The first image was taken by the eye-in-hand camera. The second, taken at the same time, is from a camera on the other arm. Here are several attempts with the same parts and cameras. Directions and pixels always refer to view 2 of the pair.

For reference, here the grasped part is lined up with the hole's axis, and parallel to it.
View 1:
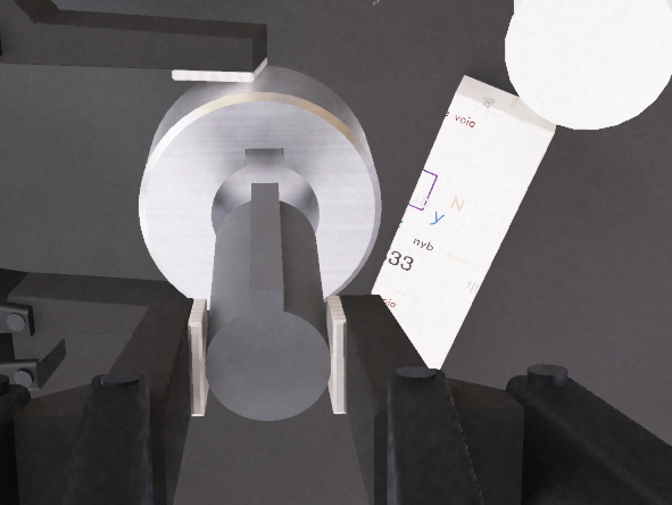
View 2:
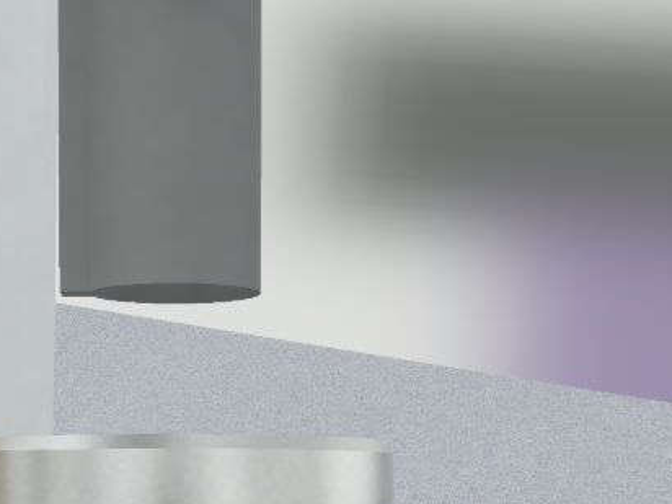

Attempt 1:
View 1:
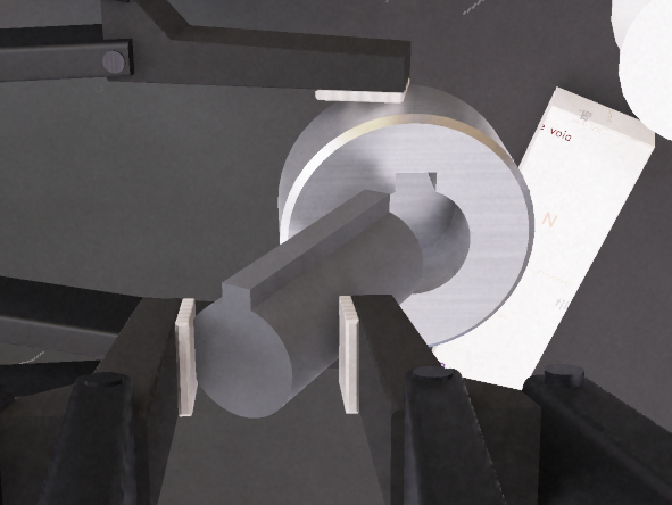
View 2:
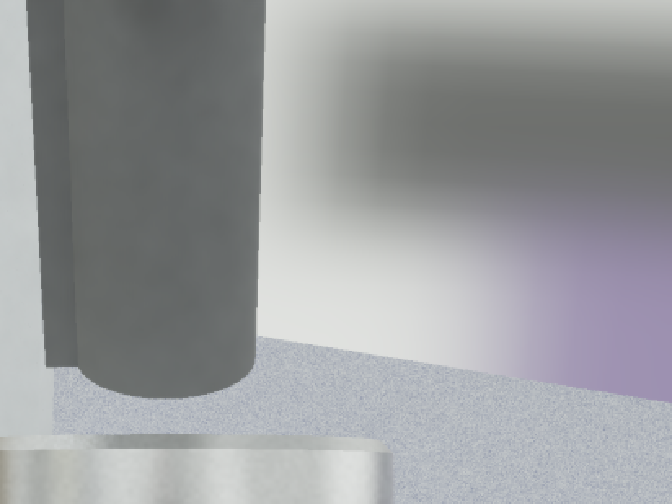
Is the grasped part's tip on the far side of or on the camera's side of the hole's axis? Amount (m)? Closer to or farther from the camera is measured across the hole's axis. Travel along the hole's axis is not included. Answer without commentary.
0.0083 m to the camera's side
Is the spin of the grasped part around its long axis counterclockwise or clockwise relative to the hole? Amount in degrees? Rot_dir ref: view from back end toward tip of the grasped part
0°
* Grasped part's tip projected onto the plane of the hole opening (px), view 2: [165, 439]
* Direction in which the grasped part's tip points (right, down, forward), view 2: [0.00, 0.82, 0.57]

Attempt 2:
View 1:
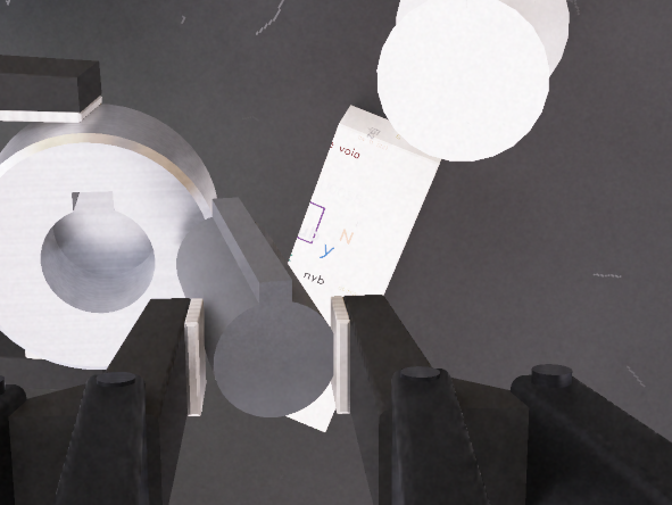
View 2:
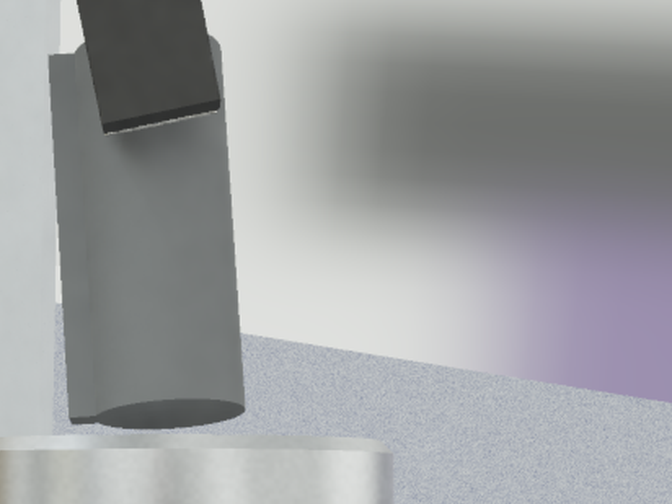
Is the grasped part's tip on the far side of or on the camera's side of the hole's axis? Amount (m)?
0.0252 m to the far side
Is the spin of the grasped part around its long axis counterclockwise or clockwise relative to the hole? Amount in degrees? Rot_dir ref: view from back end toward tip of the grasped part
1° clockwise
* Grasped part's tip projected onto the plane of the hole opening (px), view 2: [170, 448]
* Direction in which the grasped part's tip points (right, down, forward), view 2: [0.06, 0.99, -0.09]

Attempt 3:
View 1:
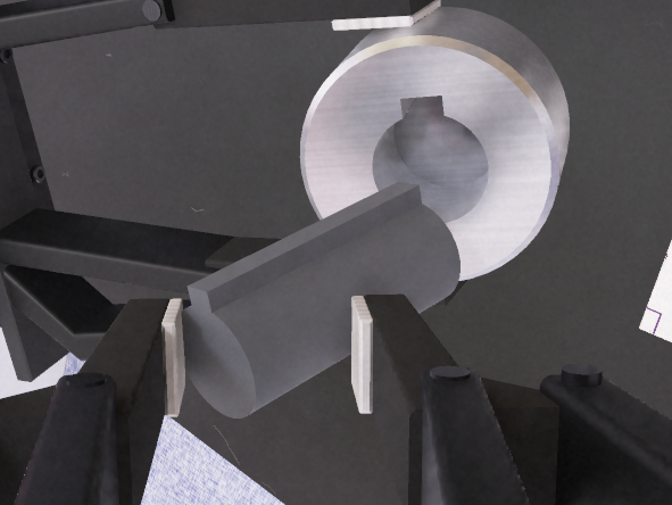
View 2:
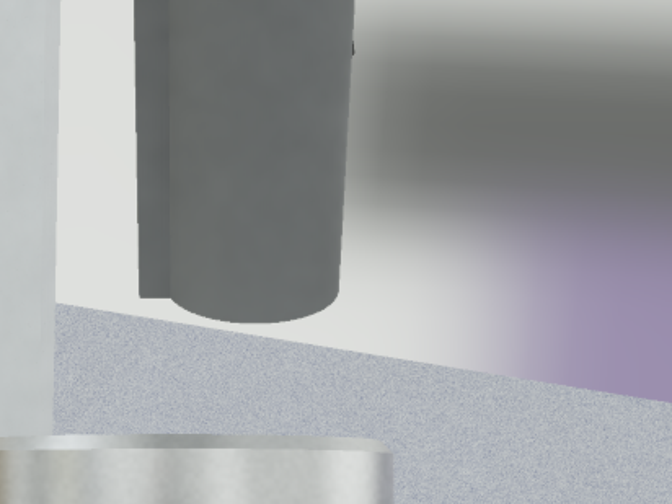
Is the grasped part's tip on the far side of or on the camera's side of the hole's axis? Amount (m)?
0.0005 m to the far side
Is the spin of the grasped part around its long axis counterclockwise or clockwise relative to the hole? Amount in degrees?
2° counterclockwise
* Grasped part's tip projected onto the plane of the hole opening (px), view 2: [252, 442]
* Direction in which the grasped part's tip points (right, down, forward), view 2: [0.01, 0.83, 0.56]

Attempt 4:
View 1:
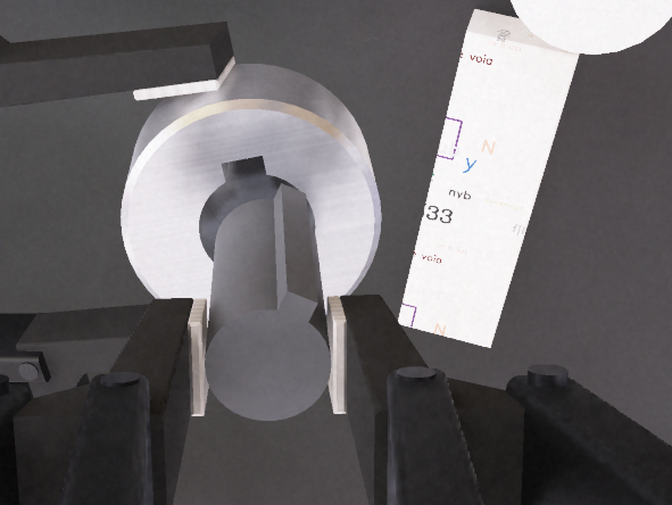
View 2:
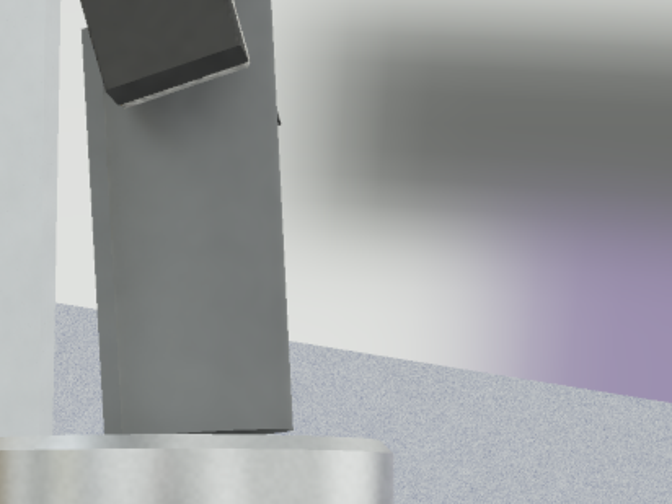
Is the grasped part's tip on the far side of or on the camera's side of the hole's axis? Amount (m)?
0.0010 m to the far side
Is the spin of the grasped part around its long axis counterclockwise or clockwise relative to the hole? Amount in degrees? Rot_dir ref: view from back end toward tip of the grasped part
35° clockwise
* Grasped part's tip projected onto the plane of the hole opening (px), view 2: [207, 442]
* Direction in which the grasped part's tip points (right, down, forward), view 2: [0.05, 1.00, 0.05]
